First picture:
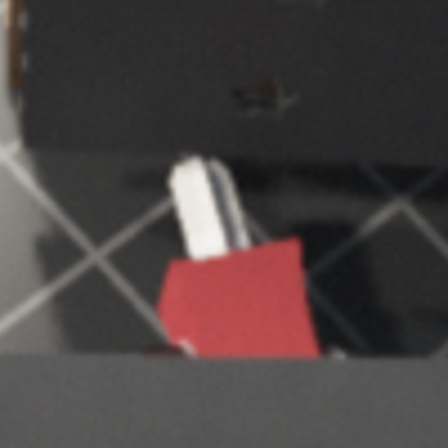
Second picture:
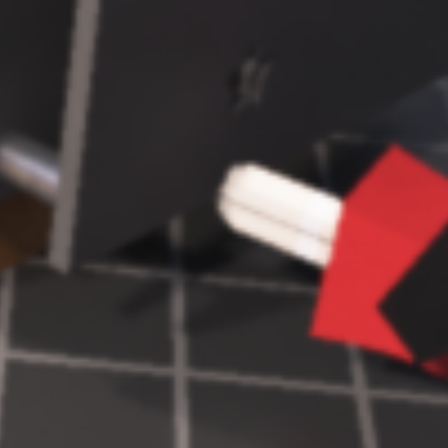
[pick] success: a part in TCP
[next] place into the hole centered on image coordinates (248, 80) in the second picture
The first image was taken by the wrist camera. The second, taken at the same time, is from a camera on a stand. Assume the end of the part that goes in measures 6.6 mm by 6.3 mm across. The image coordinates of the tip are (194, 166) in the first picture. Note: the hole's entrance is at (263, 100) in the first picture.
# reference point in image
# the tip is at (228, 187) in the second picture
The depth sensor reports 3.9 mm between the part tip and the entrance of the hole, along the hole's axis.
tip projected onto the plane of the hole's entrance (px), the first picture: (192, 137)
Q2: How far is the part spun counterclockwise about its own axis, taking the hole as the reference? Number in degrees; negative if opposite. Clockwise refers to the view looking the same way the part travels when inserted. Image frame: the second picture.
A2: 2
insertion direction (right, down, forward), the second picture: [-0.74, -0.32, 0.59]
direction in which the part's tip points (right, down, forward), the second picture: [-0.86, -0.32, 0.40]
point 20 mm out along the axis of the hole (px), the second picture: (410, 153)
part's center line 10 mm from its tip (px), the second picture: (317, 224)
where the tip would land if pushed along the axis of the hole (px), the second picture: (198, 172)
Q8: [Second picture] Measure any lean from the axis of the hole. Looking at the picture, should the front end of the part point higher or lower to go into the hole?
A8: higher
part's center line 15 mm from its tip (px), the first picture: (228, 285)
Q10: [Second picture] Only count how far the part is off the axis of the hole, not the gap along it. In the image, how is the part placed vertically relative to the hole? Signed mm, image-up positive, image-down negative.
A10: -11.0 mm
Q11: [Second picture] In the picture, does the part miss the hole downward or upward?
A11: It misses downward in the picture.
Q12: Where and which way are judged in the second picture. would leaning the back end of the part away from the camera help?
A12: no
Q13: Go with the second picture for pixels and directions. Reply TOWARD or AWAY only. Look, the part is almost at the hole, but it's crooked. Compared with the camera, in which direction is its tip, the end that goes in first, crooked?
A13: TOWARD
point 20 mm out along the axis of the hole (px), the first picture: (276, 261)
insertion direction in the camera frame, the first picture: [0.01, -0.94, 0.34]
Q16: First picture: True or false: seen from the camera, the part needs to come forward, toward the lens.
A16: True
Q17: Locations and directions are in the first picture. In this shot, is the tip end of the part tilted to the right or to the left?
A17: It's tilted to the left.
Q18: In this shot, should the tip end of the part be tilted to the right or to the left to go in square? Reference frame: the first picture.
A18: It should be tilted to the right.
